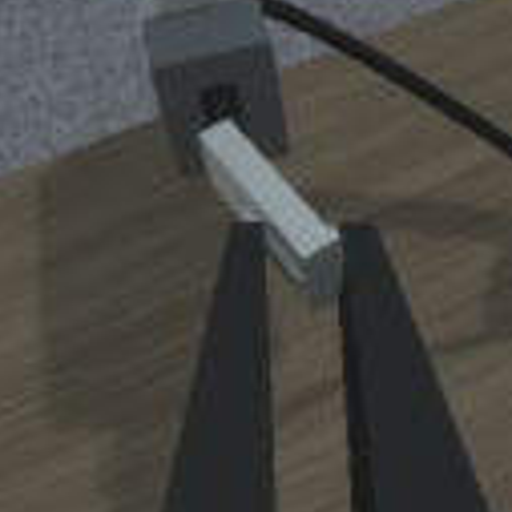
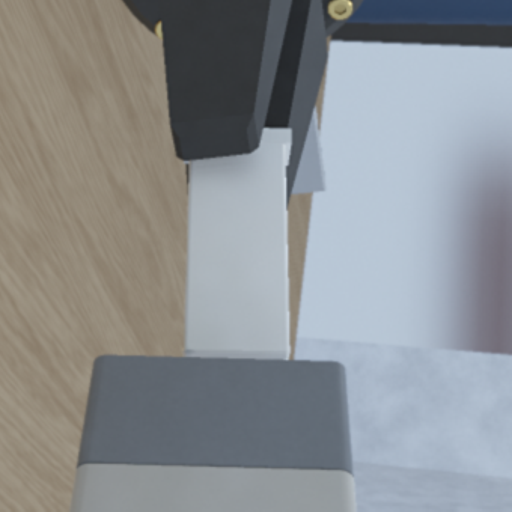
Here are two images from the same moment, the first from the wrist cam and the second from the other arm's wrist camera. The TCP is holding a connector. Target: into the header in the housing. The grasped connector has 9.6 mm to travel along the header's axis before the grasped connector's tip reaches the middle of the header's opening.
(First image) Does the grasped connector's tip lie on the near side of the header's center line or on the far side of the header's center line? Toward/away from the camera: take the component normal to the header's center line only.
near side
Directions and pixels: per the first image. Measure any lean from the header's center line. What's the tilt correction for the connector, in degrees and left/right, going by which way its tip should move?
22° right
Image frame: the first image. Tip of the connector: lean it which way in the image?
Right
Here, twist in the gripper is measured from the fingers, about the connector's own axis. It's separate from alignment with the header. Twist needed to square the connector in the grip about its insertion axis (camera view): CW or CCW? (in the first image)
CW
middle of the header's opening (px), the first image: (223, 114)
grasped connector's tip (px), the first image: (219, 151)
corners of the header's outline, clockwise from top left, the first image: (198, 90), (236, 81), (248, 137), (211, 145)
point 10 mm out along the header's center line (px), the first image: (233, 158)
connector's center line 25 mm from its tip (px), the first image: (310, 256)
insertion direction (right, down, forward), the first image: [-0.14, -0.67, 0.73]
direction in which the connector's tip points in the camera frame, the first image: [-0.50, -0.55, 0.67]
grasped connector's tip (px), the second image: (235, 361)
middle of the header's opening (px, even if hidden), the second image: (218, 419)
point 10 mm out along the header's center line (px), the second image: (221, 347)
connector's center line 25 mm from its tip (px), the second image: (236, 168)
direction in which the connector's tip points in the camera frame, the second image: [0.00, 0.83, -0.56]
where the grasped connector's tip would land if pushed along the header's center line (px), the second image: (233, 431)
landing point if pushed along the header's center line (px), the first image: (210, 109)
